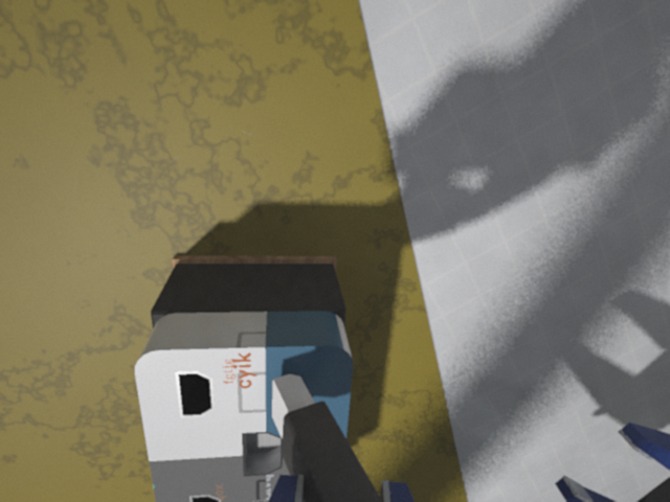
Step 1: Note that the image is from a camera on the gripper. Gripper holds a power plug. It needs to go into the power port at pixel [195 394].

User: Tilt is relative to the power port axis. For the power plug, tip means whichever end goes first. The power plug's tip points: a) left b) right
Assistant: a
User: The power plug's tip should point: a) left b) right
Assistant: b
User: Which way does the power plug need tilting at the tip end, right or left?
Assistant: Right
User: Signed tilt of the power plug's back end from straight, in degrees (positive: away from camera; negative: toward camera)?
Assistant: +5°
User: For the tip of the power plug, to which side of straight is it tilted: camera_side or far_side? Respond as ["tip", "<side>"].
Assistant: ["tip", "camera_side"]
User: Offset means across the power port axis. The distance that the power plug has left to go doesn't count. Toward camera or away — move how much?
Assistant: 6 mm away from the camera.
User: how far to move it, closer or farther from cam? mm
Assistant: farther, 6 mm
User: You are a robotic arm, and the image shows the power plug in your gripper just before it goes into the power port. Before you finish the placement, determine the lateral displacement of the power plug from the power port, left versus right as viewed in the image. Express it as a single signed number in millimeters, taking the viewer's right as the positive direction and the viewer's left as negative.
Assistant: +32 mm
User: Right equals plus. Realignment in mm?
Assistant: -32 mm
